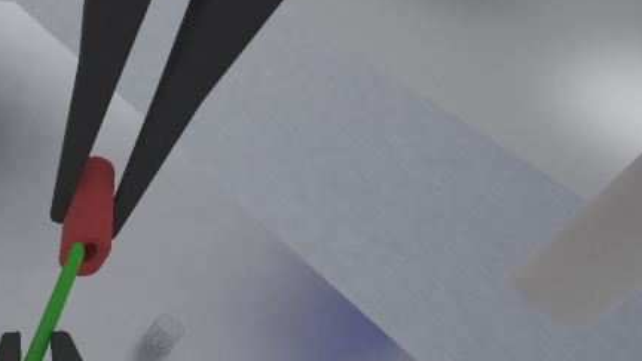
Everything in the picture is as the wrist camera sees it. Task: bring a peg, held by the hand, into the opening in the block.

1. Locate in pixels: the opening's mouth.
(87, 252)

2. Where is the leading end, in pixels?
(77, 251)

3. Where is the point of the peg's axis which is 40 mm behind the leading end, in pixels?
(42, 338)

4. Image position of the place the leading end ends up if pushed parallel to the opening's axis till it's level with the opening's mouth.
(79, 238)

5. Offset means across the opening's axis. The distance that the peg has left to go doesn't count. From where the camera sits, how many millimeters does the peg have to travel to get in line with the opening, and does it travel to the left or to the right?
3.3 mm, to the right

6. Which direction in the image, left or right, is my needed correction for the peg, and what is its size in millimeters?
Right, 3.3 mm

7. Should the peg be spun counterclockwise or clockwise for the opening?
Clockwise

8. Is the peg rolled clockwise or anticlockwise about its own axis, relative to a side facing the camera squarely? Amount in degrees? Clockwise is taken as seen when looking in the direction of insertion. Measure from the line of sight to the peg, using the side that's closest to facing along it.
anticlockwise, 12°

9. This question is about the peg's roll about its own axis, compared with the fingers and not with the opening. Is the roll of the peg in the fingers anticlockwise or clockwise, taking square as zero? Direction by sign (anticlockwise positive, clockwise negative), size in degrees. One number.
-1

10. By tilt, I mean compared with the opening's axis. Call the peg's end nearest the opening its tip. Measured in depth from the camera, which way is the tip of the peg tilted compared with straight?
Away from the camera

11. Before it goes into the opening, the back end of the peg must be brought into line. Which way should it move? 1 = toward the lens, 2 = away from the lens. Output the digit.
2

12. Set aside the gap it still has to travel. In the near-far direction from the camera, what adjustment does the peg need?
Move it farther from the camera.

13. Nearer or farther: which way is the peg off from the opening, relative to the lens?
Nearer
